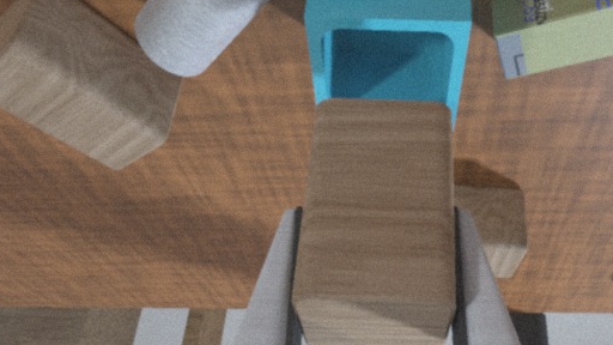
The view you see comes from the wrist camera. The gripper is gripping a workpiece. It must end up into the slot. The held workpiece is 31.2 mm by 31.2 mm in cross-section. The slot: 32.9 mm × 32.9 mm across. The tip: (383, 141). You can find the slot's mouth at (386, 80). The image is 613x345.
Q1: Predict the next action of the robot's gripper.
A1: It's lined up and straight, so slide it straight in.
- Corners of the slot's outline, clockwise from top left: (318, 28), (456, 32), (443, 124), (329, 120)
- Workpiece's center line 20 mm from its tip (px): (380, 210)
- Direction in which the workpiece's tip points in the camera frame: [0.04, -0.88, 0.48]
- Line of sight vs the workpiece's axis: 51°
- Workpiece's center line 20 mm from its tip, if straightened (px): (380, 210)
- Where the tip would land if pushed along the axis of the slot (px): (386, 79)
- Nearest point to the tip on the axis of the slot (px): (383, 142)
